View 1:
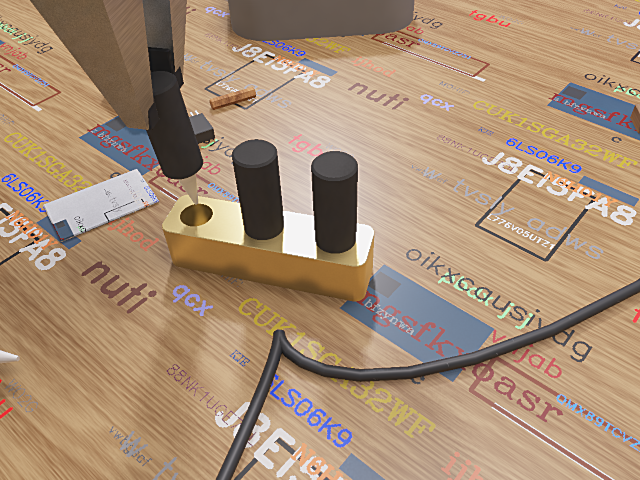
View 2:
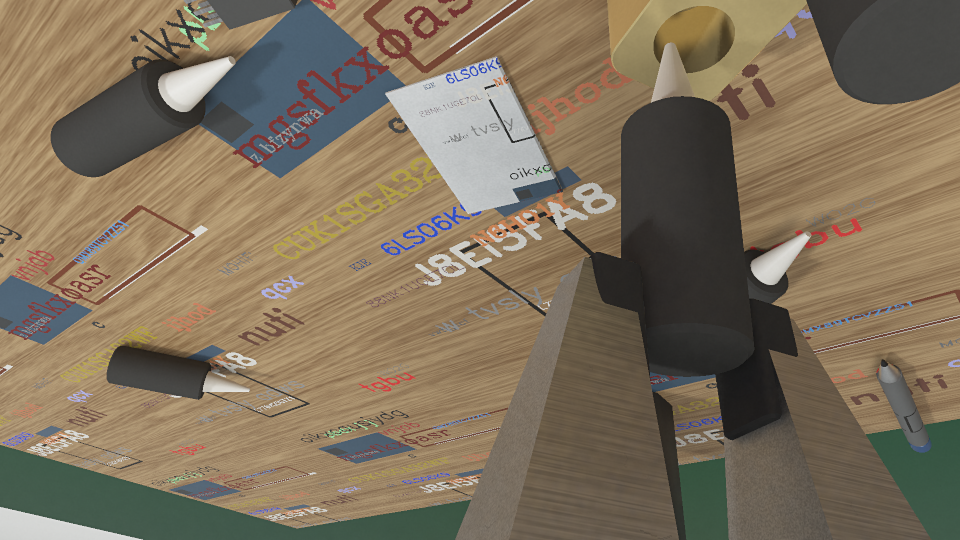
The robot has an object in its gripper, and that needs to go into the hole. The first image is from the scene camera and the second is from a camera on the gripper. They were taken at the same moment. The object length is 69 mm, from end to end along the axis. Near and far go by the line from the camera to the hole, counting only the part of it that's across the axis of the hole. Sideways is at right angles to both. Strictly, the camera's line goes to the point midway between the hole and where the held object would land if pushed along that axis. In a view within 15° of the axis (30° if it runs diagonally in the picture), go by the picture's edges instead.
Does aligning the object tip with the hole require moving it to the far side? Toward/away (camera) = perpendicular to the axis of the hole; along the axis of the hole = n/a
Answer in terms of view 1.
No

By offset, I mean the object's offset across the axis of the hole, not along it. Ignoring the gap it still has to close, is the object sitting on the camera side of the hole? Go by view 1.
No

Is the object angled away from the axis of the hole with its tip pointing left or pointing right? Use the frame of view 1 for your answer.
Right

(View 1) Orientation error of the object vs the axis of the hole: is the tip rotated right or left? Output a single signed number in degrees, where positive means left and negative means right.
-5

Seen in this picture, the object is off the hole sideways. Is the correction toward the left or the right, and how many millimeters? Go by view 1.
Toward the left, 1.4 mm

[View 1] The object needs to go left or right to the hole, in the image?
Left

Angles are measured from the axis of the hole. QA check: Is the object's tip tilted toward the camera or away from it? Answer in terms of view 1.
The tip is tilted 3° toward the camera.
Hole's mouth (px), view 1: (196, 214)
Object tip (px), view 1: (196, 202)
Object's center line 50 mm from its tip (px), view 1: (166, 119)
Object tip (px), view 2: (670, 46)
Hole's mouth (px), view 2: (693, 41)
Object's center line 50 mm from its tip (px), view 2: (680, 251)
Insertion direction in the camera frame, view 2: [0.07, -0.82, 0.57]
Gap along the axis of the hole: 3.2 mm
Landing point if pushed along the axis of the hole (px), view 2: (668, 37)
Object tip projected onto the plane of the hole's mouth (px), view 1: (197, 207)

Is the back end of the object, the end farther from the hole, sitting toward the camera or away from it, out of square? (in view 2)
Away from it

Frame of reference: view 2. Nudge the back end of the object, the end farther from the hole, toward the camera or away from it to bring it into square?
Toward the camera
